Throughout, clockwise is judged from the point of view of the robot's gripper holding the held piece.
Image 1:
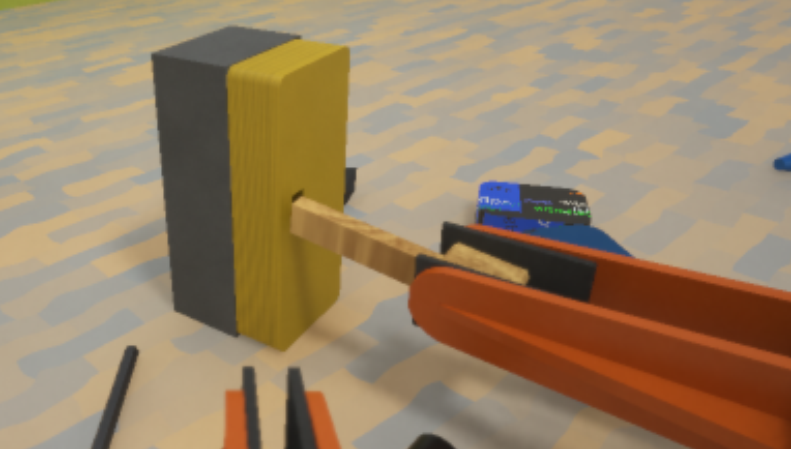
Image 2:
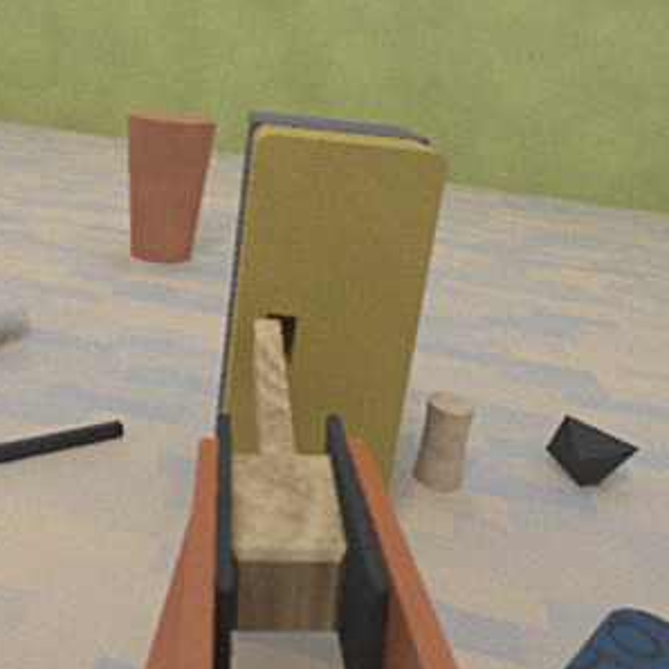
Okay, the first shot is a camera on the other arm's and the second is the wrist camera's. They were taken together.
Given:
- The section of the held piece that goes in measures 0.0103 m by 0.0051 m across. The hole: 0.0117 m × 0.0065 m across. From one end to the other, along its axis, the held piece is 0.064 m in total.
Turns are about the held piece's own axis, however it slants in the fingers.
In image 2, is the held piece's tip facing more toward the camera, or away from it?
Away
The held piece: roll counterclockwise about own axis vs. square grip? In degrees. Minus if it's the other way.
0
